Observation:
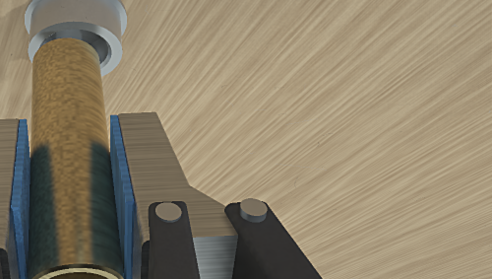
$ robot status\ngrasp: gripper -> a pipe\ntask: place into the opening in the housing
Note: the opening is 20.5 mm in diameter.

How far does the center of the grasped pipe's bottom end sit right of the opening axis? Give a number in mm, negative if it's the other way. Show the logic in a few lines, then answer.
Tip at (66, 64), opening at (75, 53)
Gap along the axis ≈ 6.4 mm
Pushed straight in, it lands at (66, 47)
Its miss has a component of 8.8 px left
Scale that way ≈ 3.26 px/mm
Offset = 8.8 / 3.26 = 2.7 mm
Answer: -2.7

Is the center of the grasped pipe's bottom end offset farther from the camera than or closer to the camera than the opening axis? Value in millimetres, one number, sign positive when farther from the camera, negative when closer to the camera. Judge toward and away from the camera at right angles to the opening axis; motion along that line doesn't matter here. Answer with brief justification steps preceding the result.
Tip at (66, 64), opening at (75, 53)
Gap along the axis ≈ 6.4 mm
Pushed straight in, it lands at (66, 47)
Its miss has a component of 5.8 px closer to the camera
Scale that way ≈ 2.09 px/mm
Offset = 5.8 / 2.09 = 2.8 mm
Answer: -2.8

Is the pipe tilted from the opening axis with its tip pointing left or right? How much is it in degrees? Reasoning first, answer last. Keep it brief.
Tip at (66, 64)
50 mm back along its center line: (72, 209)
If it were straight, that would be at (61, 226)
The difference has a component of 11.0 px right
At about 4.24 px/mm, that's 11.0 / 4.24 = 2.6 mm
Its back end leans asin(2.6 / 50) = 3° that way, so its tip points left
Answer: Left, 3 degrees

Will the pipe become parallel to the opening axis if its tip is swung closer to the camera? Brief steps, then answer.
If it were straight, the pipe would be seen about 52° from end-on
It's seen about 42° from end-on
Its back end leans 52 - 42 = 10° closer to the camera, so its tip points farther from the camera
Answer: Yes
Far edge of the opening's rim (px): (74, 73)
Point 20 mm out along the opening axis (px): (74, 107)
